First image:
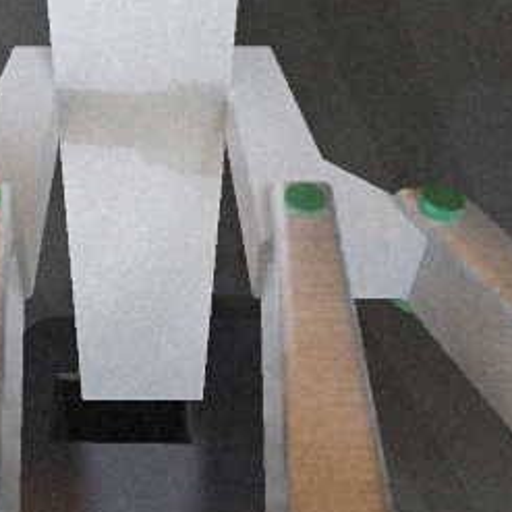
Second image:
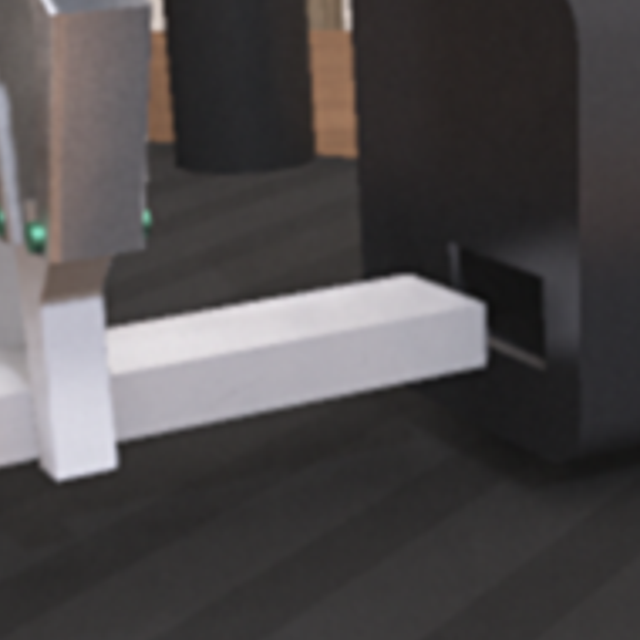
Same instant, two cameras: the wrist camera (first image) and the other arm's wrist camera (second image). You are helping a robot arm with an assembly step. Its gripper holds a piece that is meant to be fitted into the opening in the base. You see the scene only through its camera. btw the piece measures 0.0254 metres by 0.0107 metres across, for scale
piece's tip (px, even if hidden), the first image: [142, 380]
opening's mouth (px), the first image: [121, 407]
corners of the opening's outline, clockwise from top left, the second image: [453, 248], [541, 281], [542, 363], [455, 324]
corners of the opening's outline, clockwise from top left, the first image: [60, 377], [185, 378], [188, 439], [52, 437]
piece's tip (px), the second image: [451, 317]
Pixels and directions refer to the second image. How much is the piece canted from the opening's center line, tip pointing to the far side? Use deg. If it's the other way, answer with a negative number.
0.0
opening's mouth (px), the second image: [496, 304]
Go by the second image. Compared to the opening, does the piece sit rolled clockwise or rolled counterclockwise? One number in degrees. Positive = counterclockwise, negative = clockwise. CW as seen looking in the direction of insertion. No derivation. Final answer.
+0.8
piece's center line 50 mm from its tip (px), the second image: [188, 368]
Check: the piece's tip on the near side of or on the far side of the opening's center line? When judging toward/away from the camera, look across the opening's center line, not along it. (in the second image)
far side
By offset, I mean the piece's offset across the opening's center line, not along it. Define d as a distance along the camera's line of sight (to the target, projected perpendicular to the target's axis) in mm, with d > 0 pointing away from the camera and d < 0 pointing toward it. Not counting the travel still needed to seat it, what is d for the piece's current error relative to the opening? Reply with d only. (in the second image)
5.1
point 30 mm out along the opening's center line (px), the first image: [119, 320]
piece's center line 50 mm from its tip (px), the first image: [142, 214]
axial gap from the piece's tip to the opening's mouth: 0.0064 m
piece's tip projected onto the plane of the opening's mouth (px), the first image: [142, 397]
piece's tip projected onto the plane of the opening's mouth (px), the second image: [483, 311]
